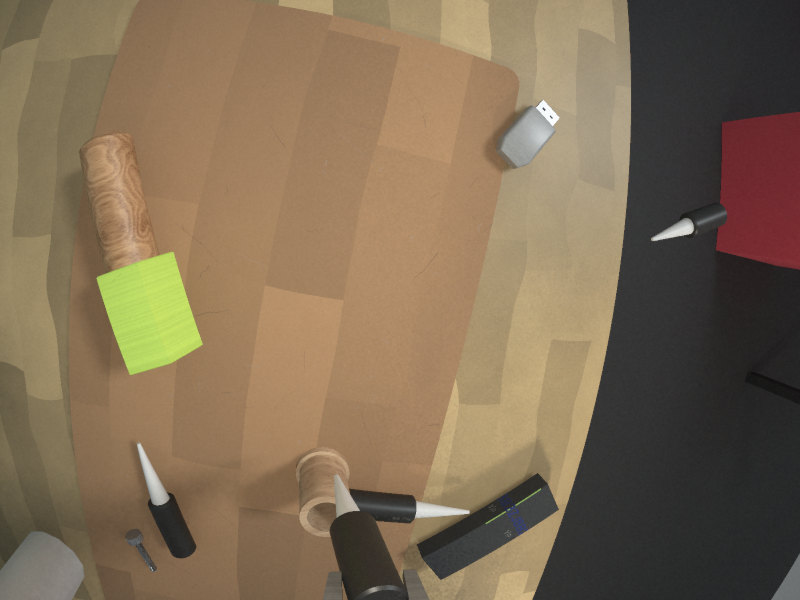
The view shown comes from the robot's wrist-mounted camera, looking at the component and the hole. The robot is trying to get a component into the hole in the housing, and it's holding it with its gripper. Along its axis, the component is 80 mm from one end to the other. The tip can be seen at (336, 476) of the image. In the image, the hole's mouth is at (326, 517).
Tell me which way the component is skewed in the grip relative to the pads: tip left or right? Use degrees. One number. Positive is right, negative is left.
-10
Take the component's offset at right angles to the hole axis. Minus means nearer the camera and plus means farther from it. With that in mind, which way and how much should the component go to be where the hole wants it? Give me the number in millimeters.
+26.6 mm
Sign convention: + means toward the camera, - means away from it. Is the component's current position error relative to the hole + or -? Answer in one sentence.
The error is +.
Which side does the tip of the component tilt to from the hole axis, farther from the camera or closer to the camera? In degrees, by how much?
farther, 2 deg
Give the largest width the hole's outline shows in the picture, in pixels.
39 px
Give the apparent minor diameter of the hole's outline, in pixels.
29 px
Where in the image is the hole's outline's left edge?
(307, 519)
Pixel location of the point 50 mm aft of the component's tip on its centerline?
(359, 546)
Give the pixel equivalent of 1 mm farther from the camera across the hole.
1.5
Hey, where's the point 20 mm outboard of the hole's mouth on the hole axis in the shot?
(329, 544)
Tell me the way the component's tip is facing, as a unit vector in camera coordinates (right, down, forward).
[-0.30, -0.13, 0.94]
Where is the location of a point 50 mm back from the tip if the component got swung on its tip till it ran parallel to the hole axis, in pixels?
(347, 551)
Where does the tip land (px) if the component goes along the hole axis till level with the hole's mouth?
(335, 472)
